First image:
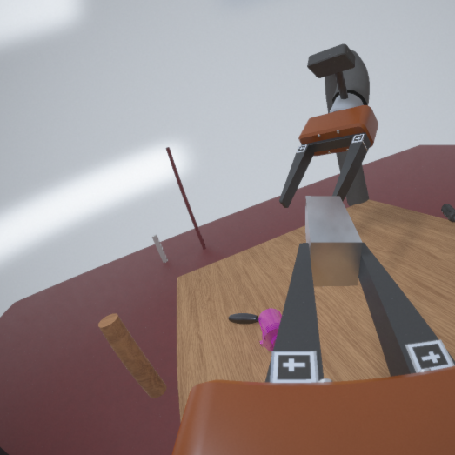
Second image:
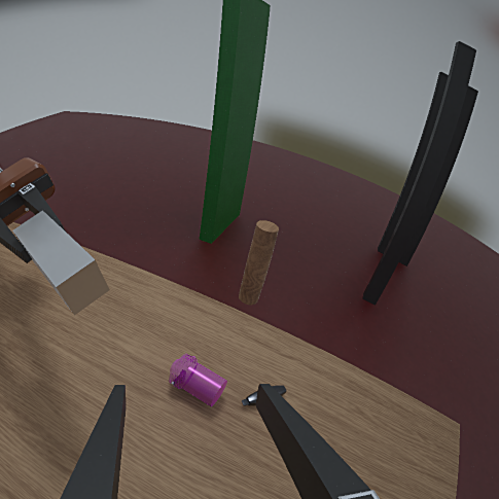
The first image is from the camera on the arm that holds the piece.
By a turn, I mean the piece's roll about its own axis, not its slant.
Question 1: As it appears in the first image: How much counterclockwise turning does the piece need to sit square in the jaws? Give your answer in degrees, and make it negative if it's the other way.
0
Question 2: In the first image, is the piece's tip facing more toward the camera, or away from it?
away
